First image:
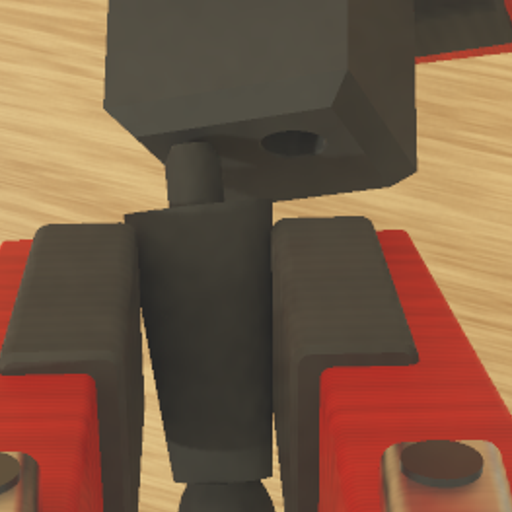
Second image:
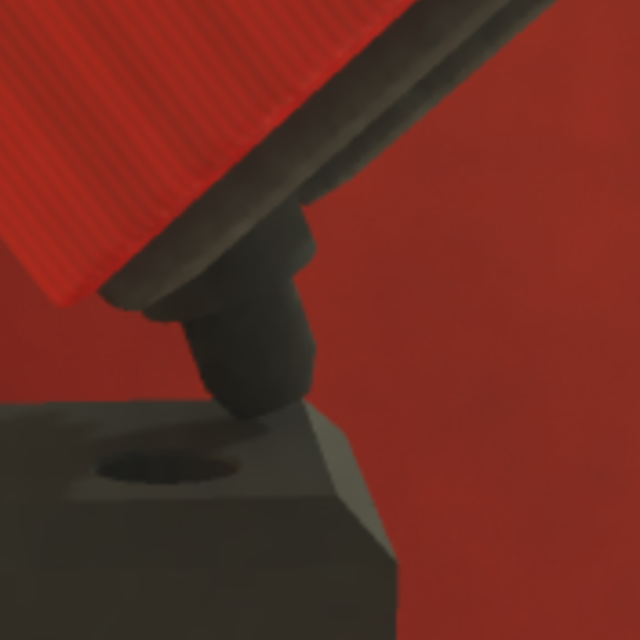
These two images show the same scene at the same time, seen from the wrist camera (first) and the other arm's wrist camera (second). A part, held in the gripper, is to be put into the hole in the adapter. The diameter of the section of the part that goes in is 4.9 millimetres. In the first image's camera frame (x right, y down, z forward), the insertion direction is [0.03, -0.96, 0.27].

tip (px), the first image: x=190, y=144
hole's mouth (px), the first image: x=293, y=145
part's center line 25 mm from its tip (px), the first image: x=218, y=433
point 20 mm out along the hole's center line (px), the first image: x=291, y=367
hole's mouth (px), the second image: x=166, y=465
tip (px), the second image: x=273, y=403
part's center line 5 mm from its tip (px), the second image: x=231, y=287
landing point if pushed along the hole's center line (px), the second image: x=272, y=420
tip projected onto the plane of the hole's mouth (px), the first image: x=191, y=136

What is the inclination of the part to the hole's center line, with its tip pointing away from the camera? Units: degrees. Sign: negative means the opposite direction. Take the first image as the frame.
-19

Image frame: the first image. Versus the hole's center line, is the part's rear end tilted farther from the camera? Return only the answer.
yes

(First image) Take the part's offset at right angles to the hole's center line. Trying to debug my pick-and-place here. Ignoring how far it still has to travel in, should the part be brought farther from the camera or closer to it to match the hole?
Farther

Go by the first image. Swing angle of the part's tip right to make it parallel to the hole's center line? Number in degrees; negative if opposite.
+6

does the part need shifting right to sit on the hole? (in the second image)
no

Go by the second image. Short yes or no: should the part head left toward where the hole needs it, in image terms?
Yes
